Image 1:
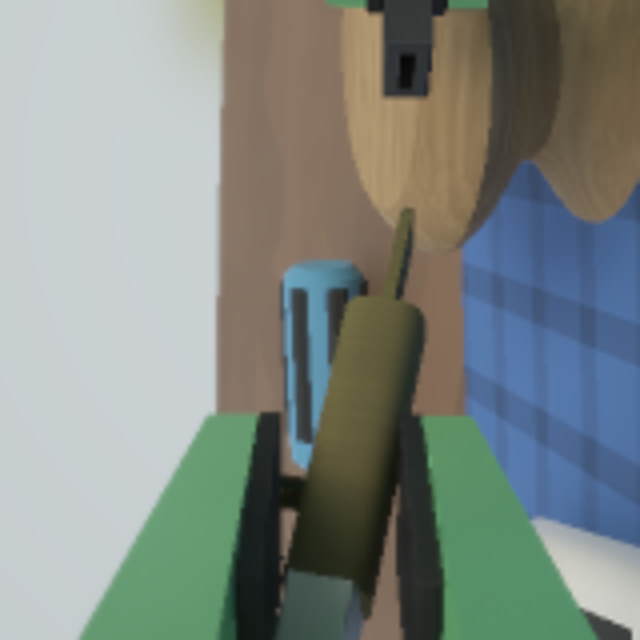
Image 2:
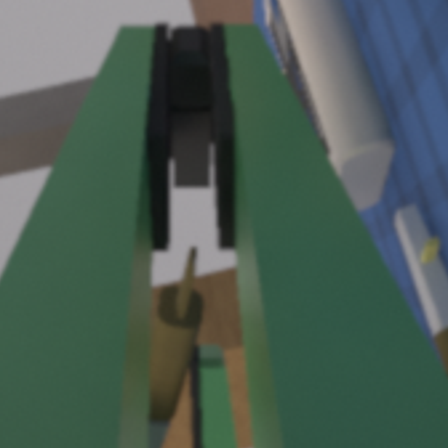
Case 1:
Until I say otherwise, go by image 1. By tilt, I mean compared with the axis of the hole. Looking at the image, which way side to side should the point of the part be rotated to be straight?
Left
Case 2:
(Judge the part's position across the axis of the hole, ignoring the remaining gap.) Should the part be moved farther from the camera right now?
No
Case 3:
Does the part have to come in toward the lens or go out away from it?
in
